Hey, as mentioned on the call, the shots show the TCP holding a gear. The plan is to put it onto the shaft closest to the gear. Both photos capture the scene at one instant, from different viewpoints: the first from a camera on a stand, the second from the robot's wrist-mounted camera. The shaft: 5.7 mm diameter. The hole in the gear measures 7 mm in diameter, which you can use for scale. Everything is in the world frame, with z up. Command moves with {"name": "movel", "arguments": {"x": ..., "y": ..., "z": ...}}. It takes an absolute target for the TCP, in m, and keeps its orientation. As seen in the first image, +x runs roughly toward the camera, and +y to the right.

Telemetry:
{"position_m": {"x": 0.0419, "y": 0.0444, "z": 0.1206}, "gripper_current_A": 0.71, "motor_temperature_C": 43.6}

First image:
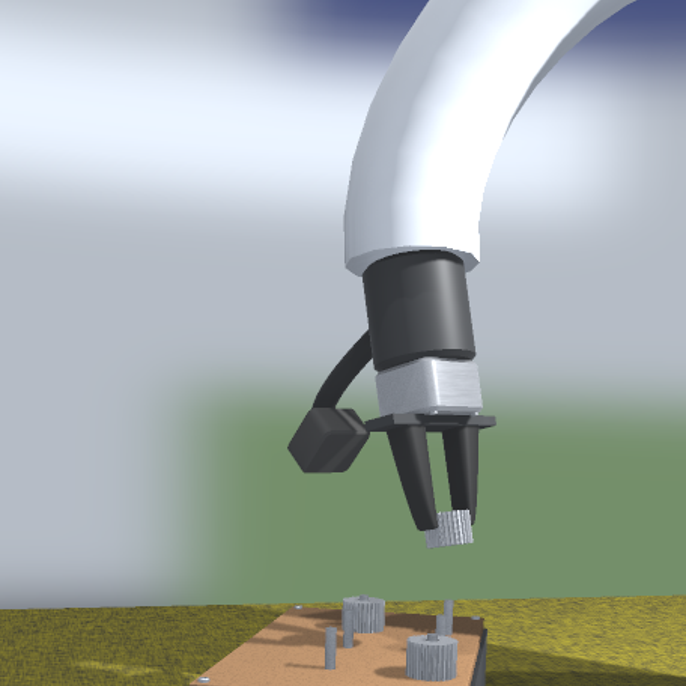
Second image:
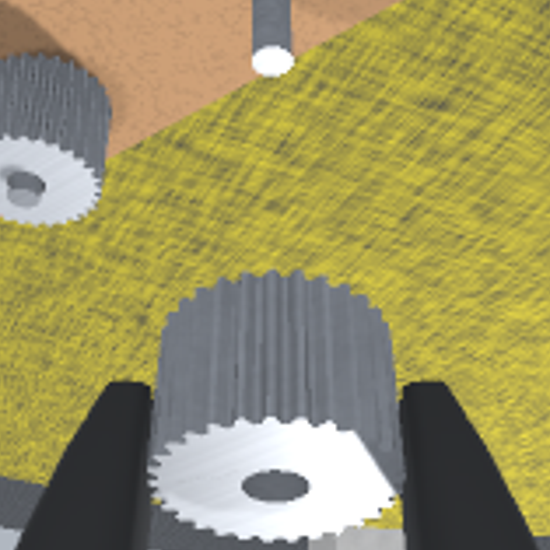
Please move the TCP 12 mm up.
{"name": "movel", "arguments": {"x": 0.0419, "y": 0.0444, "z": 0.1326}}

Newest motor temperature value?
43.6 C
